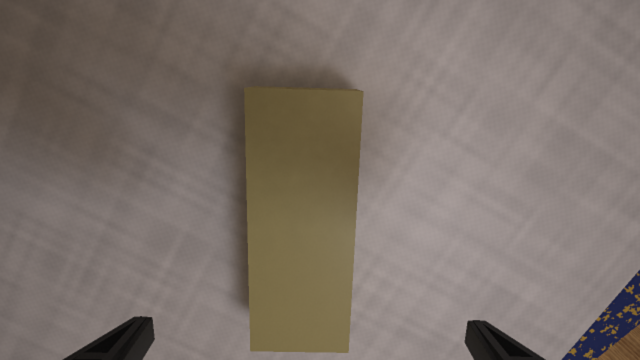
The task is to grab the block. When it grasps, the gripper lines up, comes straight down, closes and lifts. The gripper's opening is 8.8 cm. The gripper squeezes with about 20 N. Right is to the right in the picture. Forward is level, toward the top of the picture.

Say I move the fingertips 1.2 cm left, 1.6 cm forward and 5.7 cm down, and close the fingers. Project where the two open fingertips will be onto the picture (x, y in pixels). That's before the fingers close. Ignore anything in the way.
(176, 207) and (387, 210)

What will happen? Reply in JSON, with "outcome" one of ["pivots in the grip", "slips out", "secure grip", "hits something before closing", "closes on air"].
{"outcome": "secure grip"}
